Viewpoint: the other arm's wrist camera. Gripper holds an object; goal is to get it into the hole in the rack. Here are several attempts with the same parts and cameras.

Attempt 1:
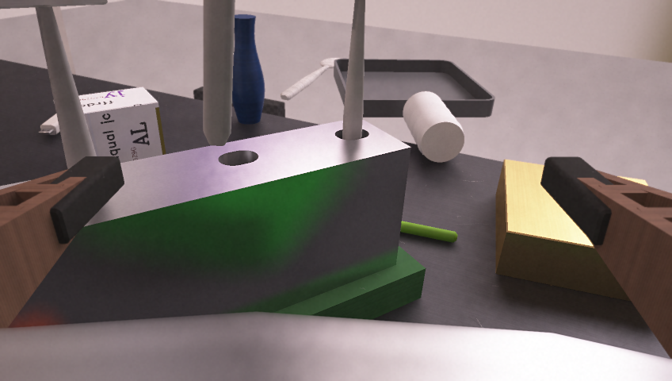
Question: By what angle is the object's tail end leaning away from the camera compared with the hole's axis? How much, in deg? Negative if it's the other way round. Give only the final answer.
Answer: -3
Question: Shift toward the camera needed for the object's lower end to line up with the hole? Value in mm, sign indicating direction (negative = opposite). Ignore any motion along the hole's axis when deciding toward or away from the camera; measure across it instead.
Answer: -15

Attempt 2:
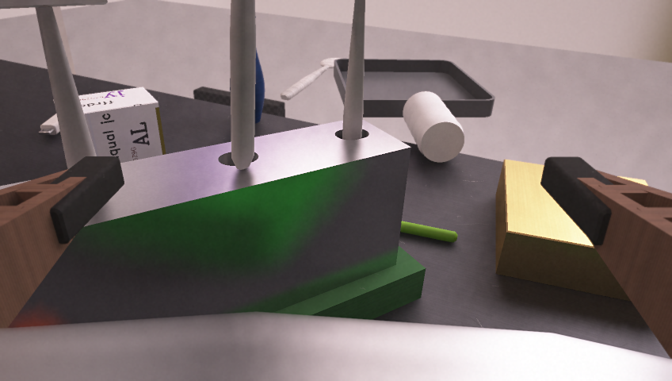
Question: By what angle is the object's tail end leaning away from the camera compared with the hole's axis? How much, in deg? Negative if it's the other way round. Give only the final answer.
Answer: -4
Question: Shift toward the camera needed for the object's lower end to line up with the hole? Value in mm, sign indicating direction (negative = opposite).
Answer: -9

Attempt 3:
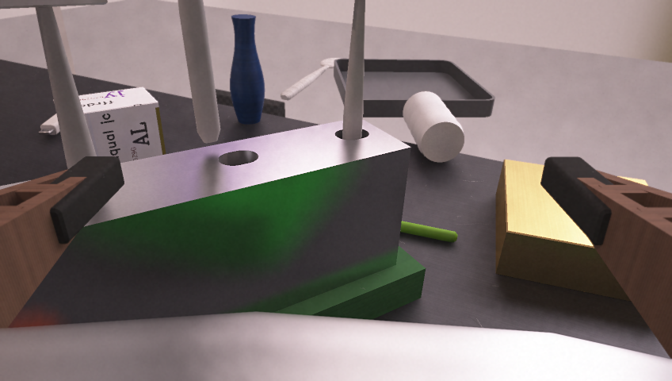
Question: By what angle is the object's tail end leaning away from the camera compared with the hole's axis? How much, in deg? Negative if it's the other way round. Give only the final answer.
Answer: 7
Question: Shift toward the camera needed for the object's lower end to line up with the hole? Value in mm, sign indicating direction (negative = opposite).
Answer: 9

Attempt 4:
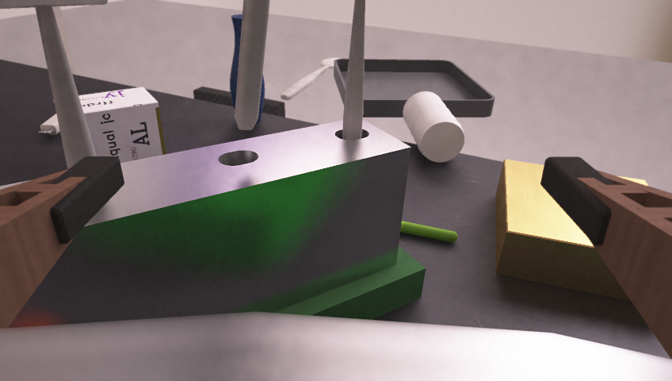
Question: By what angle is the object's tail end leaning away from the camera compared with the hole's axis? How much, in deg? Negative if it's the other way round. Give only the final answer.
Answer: 3
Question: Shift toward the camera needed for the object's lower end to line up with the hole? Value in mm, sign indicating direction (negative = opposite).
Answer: 1

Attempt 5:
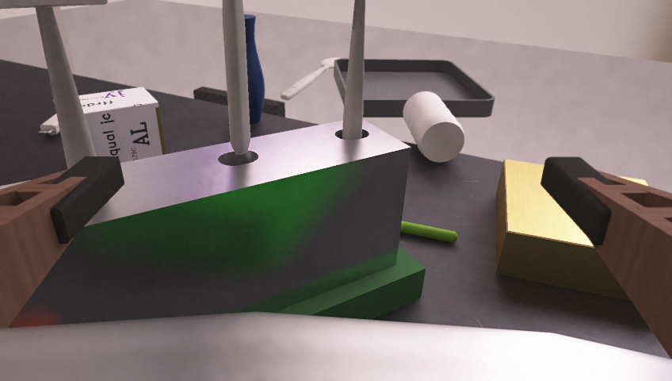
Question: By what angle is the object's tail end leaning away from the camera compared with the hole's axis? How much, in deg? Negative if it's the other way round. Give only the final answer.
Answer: 6
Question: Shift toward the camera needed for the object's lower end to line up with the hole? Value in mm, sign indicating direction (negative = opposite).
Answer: 3

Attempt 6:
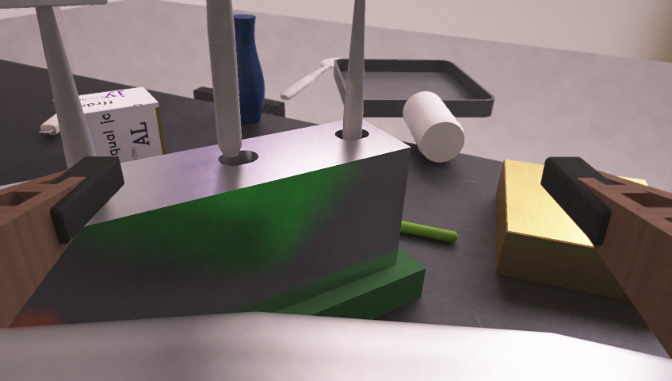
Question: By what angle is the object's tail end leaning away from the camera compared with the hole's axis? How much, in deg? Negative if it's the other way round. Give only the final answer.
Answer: 0
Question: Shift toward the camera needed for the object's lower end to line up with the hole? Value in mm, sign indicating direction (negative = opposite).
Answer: 1

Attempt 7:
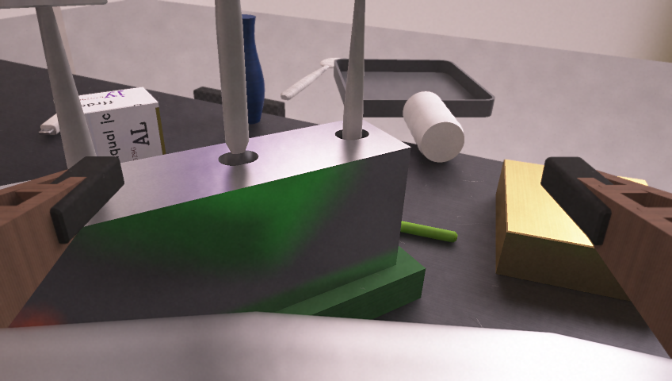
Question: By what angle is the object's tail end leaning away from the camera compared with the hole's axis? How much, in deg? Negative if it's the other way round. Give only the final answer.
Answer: 0
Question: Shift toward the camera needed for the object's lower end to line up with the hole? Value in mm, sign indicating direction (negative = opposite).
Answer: 0

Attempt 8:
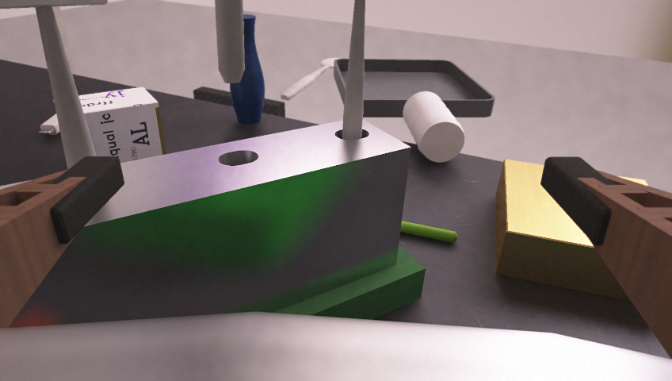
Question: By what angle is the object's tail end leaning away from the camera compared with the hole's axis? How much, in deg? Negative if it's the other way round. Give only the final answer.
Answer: 3
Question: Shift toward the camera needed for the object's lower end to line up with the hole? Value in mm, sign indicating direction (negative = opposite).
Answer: -4
